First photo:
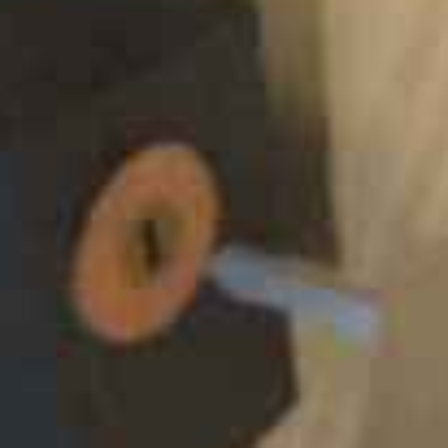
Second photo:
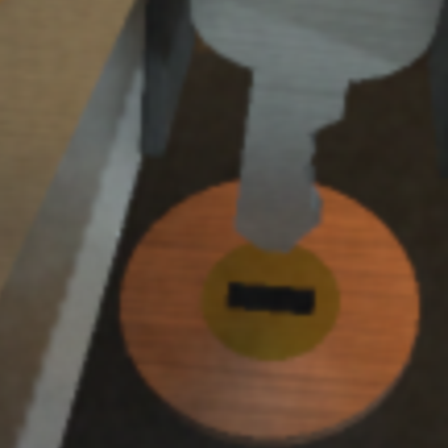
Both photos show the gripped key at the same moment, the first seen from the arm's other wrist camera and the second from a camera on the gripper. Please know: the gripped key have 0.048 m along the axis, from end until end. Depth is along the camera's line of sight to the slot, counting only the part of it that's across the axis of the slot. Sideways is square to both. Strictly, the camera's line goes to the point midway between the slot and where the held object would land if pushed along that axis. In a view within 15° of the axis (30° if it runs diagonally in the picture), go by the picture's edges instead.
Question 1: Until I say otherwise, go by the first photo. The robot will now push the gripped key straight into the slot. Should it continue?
Not yet. Swing the gripped key's back end 2.6° toward the top of the picture, pivoting on its leading end. Then guide it straight in.

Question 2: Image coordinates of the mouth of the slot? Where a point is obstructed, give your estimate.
[151, 244]

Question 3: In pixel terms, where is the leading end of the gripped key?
[211, 262]

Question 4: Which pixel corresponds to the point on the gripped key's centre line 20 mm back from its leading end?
[339, 309]

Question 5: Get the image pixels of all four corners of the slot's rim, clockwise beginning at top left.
[140, 224], [154, 214], [162, 263], [148, 274]

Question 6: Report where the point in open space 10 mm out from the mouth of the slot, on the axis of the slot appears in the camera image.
[209, 265]

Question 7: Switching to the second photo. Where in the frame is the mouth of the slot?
[270, 298]

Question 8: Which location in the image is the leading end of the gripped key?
[275, 240]

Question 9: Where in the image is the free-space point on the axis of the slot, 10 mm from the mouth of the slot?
[274, 244]

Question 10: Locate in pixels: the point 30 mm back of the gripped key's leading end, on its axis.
[307, 46]

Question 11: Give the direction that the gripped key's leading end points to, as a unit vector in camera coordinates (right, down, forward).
[-0.14, 0.68, 0.72]

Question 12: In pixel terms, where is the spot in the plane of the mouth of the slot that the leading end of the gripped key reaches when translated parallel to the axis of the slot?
[271, 293]

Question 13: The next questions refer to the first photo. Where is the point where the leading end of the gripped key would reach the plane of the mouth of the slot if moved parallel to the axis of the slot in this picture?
[154, 242]
